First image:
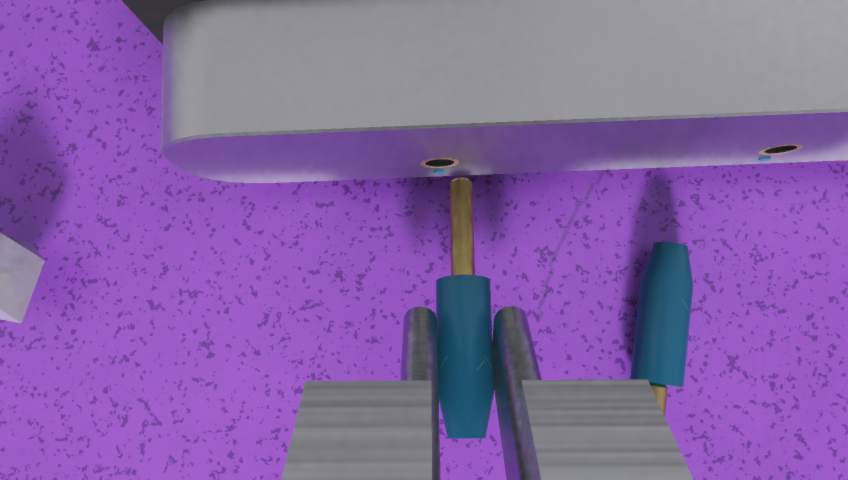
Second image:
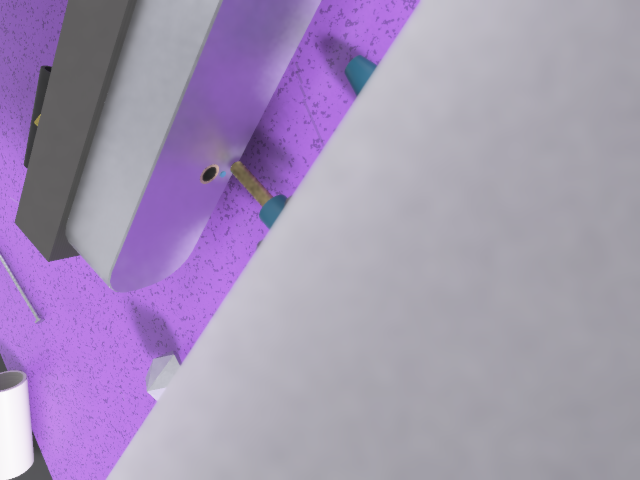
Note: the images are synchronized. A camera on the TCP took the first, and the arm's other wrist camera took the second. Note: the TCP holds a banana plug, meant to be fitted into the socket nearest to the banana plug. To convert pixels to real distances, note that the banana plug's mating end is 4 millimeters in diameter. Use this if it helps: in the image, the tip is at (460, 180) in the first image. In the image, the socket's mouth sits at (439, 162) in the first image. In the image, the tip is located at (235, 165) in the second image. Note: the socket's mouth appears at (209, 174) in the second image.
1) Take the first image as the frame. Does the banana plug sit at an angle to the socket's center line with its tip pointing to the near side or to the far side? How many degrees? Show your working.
If it were straight, the banana plug would be seen about 77° from end-on
It's seen about 68° from end-on
Its tail end leans 77 - 68 = 9° to the near side, so its tip points to the far side
Answer: far side, 9°

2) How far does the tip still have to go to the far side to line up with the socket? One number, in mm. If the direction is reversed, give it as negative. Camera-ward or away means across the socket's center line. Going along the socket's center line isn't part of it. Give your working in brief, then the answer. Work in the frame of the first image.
The first image: tip at (460, 180), socket at (439, 162)
The second image: tip at (235, 165), socket at (209, 174)
Let g be the gap along the axis, d the offset away from the first image's camera, and s the offset to the right in the first image
s ≈ 3.5 mm
In the first image it looks 3.2 mm out along the axis: 0.97 g + 0.25 d = 3.2
In the second image it looks -6.5 mm across the axis (down is positive): -0.52 d - 0.85 s = -6.5
Solving: g = 1.6 mm, d = 6.8 mm
Answer: -6.8

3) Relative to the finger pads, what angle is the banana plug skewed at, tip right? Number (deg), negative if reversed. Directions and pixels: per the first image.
0

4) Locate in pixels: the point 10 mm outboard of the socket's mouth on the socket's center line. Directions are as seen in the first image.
(442, 222)

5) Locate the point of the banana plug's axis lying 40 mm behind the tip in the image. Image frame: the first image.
(466, 418)

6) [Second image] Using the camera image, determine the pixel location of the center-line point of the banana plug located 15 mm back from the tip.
(266, 200)

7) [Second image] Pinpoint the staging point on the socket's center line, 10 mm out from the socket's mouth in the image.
(234, 196)

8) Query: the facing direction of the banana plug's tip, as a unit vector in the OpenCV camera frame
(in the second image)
[-0.64, -0.68, 0.36]

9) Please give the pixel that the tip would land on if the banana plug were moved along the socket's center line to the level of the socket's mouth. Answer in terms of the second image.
(231, 162)

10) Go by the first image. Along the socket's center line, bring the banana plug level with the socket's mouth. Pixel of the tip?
(460, 171)
